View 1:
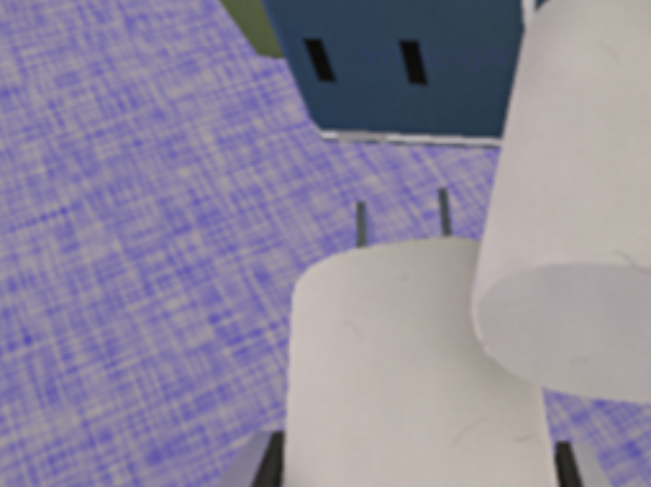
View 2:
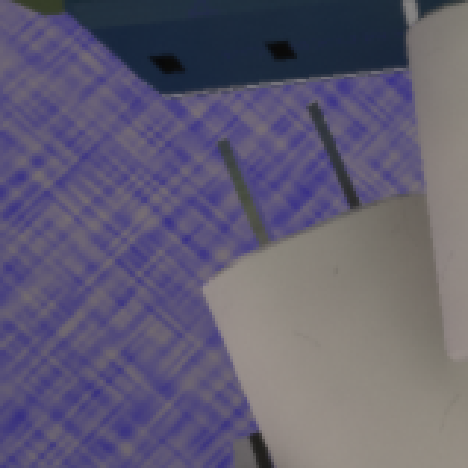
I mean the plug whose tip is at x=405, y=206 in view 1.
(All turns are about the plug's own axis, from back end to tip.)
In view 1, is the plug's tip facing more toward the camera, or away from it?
Away
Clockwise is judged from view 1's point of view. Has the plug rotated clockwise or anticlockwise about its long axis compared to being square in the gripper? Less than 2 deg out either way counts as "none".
Anticlockwise
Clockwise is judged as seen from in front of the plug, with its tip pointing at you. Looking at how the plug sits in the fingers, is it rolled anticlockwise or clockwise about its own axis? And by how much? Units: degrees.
11.5 deg clockwise
